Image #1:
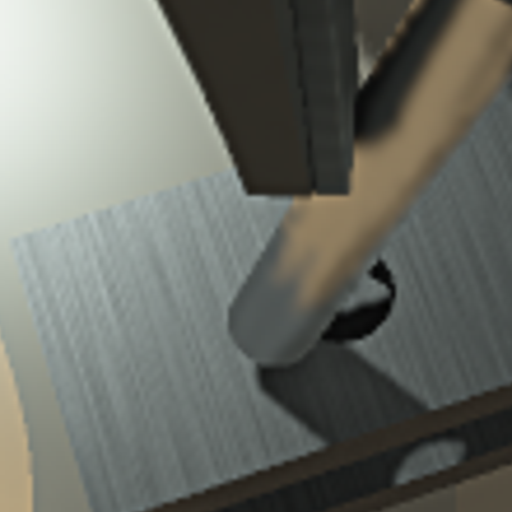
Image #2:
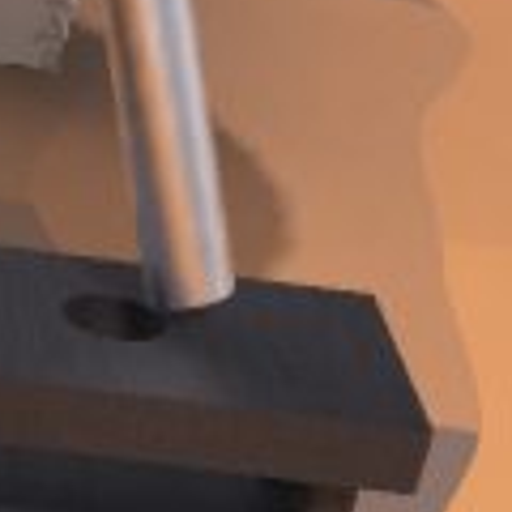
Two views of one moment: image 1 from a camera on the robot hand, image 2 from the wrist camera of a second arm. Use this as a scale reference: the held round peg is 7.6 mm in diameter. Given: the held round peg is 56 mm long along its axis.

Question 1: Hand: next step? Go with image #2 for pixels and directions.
Swing the held round peg's rear end 21° right and 2° towards the camera, pivoting on its lower end. Move the held round peg 5.9 mm left and 3.0 mm towards the camera. Then push it straight in.
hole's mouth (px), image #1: (341, 293)
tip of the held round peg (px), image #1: (272, 324)
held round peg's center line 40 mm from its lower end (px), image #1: (430, 89)
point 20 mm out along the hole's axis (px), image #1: (318, 186)
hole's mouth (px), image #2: (114, 317)
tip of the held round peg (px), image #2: (191, 292)
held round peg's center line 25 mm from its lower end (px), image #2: (147, 7)
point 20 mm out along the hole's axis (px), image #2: (165, 97)
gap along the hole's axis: 2.5 mm
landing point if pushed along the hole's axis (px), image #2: (184, 318)
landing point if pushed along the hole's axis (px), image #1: (275, 335)
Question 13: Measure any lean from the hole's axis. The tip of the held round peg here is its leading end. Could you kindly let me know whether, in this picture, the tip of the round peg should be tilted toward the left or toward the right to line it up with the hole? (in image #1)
The tip should be tilted toward the right.
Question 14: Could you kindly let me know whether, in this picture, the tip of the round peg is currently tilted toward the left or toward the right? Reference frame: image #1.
The tip is tilted toward the left.
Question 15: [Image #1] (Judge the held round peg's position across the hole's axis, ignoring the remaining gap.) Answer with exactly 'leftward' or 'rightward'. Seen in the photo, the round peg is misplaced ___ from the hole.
leftward
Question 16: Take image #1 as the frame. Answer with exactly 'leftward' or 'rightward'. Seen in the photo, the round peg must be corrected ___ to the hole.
rightward
